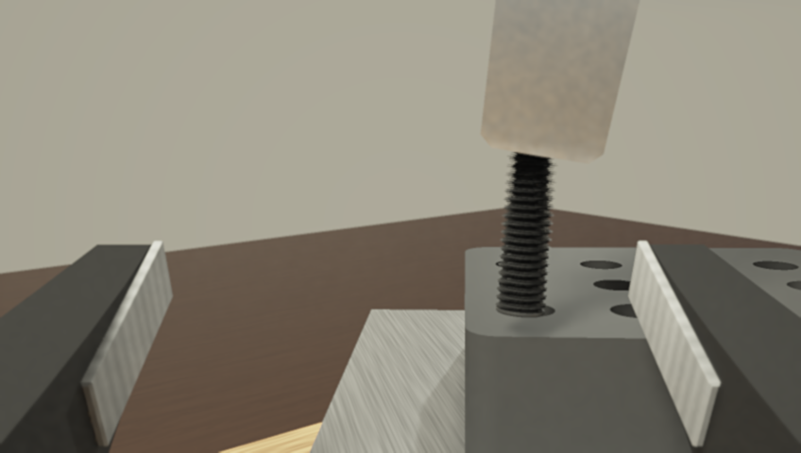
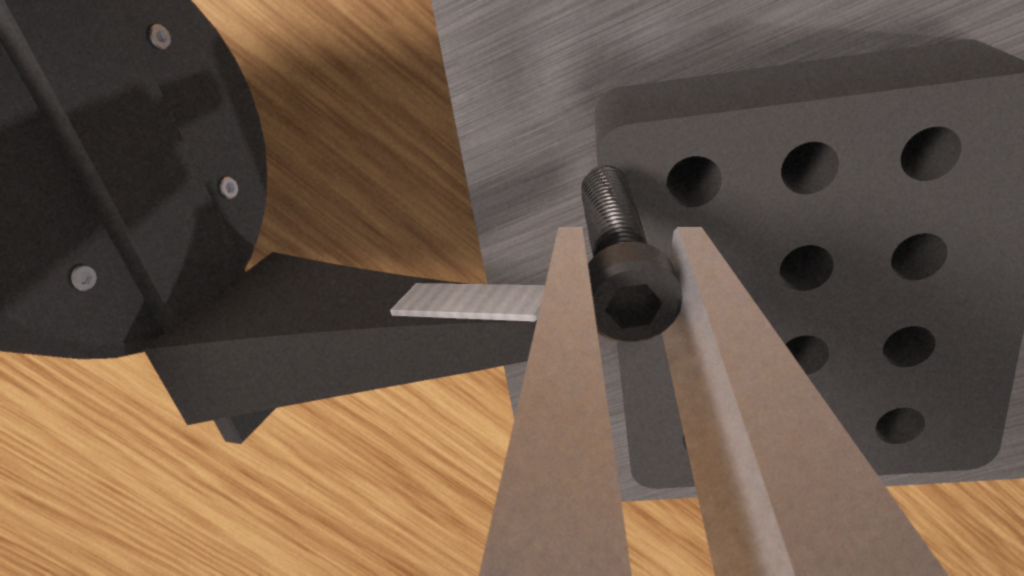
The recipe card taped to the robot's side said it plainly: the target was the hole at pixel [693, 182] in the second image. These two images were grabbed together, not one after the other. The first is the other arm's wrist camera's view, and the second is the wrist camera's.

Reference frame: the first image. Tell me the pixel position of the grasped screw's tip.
(520,312)

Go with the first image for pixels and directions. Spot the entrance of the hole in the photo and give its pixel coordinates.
(529,309)

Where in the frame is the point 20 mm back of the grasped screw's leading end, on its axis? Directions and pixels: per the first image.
(530,185)

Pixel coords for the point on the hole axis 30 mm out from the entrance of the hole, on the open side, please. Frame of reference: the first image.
(531,138)

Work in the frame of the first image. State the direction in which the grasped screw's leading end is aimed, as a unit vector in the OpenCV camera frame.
[-0.06, 0.99, 0.11]

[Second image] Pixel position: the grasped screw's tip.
(604,186)

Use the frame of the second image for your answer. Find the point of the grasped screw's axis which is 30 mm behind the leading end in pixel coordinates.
(628,284)

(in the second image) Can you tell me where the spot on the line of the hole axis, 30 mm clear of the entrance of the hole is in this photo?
(724,265)

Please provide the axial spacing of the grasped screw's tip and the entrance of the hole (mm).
3.7 mm

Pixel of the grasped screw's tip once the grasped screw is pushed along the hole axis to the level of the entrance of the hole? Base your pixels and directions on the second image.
(603,178)

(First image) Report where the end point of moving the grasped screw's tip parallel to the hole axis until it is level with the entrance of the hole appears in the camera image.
(519,335)

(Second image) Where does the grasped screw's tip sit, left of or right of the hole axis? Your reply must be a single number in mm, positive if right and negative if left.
-14.3

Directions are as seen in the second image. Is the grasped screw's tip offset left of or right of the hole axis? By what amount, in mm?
Left, 14.3 mm

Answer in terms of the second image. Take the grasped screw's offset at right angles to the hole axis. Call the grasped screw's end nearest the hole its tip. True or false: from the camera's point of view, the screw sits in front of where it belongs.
True

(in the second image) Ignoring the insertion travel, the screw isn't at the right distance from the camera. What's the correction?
Move it farther from the camera.

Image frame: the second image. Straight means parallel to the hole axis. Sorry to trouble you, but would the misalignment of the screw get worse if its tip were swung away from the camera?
No

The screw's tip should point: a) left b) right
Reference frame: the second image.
b

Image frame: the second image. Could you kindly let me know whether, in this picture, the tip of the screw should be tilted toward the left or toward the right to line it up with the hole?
The tip should be tilted toward the right.
